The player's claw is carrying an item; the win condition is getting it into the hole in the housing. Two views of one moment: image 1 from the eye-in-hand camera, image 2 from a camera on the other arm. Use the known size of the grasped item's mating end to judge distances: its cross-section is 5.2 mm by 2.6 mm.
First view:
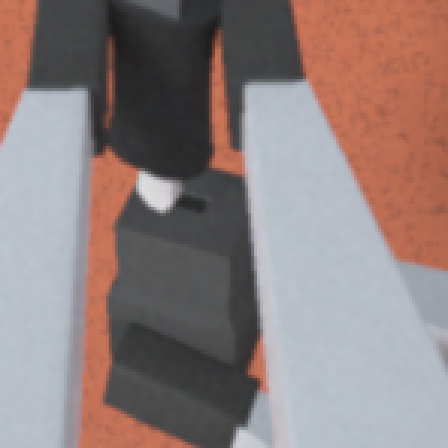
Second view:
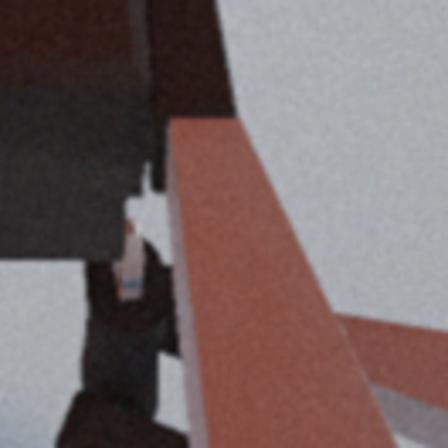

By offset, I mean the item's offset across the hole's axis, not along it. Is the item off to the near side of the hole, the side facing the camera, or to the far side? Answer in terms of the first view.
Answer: near
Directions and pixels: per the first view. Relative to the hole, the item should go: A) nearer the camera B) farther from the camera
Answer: B
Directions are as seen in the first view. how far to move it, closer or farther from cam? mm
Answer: farther, 8 mm
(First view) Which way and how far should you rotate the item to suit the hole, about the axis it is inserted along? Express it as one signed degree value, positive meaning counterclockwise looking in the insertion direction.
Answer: +9.2°
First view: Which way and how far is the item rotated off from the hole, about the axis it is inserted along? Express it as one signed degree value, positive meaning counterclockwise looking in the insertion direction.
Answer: -9.2°
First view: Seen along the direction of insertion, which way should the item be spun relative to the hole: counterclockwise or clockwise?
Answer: It should be spun counterclockwise.
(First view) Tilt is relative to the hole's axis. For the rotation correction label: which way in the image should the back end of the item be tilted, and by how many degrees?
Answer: Left, 2.6°
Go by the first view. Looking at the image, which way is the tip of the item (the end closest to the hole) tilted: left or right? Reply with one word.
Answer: left
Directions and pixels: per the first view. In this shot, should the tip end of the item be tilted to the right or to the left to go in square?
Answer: It should be tilted to the right.
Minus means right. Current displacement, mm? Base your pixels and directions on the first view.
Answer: 4 mm
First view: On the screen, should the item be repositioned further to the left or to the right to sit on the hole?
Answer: It should be repositioned further to the right.
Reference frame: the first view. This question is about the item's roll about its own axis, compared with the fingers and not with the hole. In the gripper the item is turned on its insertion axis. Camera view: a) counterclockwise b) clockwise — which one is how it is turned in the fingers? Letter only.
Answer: b
